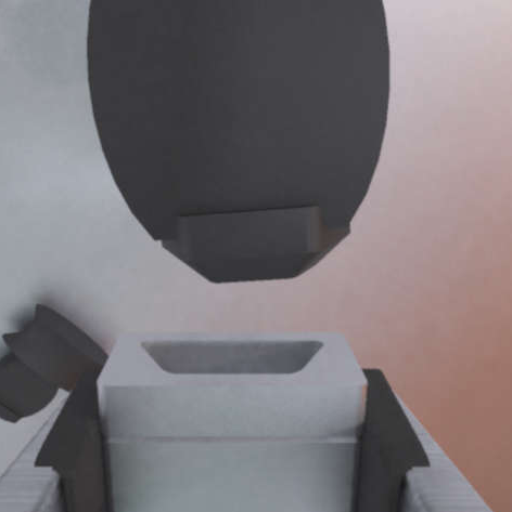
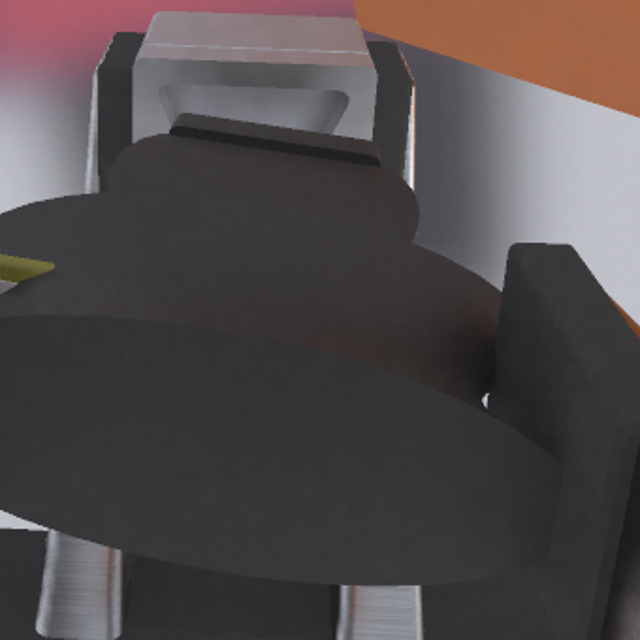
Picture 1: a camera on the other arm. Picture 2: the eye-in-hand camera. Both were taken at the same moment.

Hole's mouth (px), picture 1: [232, 356]
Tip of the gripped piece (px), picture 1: [254, 273]
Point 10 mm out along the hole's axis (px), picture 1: [232, 285]
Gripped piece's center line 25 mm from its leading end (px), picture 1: [238, 68]
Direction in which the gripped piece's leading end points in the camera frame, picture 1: [0.09, 0.94, 0.32]
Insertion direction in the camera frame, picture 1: [0.00, 0.95, 0.32]
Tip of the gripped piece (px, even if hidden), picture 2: [273, 161]
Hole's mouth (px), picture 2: [251, 130]
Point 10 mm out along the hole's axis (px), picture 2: [251, 154]
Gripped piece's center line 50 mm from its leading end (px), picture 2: [229, 354]
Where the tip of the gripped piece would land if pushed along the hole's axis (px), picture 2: [273, 132]
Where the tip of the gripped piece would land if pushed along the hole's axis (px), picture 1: [253, 356]
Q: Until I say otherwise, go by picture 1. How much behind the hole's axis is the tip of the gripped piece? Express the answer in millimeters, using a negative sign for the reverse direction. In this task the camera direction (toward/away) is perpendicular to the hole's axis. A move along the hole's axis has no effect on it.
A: -0.1
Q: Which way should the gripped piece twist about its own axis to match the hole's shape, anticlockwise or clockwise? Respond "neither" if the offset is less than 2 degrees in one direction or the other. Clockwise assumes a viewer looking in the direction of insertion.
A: Anticlockwise
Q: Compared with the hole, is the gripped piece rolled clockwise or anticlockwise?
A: Clockwise
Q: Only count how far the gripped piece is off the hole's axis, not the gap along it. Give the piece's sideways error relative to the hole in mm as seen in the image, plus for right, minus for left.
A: +3.0 mm
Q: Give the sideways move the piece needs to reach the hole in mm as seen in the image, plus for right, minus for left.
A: -3.0 mm
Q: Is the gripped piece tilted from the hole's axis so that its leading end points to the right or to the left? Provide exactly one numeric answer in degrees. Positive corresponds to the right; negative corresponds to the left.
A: +5
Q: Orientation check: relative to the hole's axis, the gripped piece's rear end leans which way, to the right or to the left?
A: Left
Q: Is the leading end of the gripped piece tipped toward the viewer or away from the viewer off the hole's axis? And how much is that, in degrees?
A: 0 degrees
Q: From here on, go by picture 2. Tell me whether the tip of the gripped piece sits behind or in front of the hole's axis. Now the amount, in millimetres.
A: Behind, 0.3 mm
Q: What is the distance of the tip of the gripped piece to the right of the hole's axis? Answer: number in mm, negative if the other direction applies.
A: +3.0
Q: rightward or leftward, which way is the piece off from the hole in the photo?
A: rightward
